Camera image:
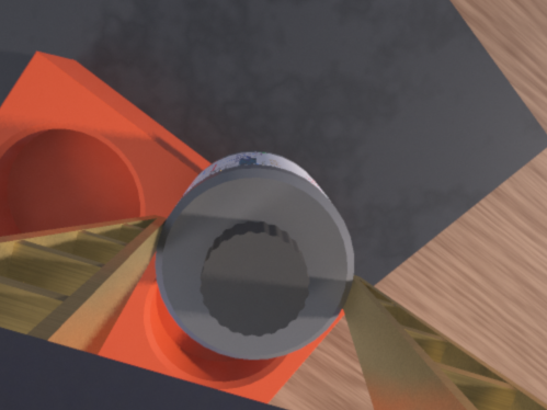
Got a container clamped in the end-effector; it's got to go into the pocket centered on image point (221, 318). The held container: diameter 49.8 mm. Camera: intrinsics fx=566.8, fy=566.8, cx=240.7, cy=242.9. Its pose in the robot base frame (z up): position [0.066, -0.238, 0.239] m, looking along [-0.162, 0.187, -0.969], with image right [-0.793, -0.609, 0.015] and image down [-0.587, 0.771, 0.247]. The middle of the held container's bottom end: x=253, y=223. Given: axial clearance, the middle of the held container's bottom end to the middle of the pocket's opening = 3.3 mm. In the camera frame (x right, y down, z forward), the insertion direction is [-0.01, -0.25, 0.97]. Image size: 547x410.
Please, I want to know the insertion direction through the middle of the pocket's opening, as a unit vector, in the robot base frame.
[0.00, 0.00, -1.00]

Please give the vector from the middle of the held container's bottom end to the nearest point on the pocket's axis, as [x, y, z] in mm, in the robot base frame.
[-13.0, 35.5, 0.0]

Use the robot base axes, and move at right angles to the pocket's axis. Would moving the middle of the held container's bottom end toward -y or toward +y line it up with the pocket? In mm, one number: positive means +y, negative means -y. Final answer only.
35.5

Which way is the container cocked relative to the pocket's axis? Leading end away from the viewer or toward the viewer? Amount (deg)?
0.4 deg away

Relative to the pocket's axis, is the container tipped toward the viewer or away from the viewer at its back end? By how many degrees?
0.4 deg toward

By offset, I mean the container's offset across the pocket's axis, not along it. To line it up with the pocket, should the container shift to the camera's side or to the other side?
the other side

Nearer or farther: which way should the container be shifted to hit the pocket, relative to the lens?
Farther

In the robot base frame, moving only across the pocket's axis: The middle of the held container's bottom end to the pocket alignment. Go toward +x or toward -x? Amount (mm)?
13.0 mm -x
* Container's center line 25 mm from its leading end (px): x=253, y=240
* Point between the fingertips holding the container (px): x=254, y=258
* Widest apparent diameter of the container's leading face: 134 px
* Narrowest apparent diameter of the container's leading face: 130 px
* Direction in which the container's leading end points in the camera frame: [0.02, -0.24, 0.97]
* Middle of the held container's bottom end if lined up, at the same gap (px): x=221, y=322
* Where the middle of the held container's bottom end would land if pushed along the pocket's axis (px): x=253, y=221
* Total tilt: 1.9 deg
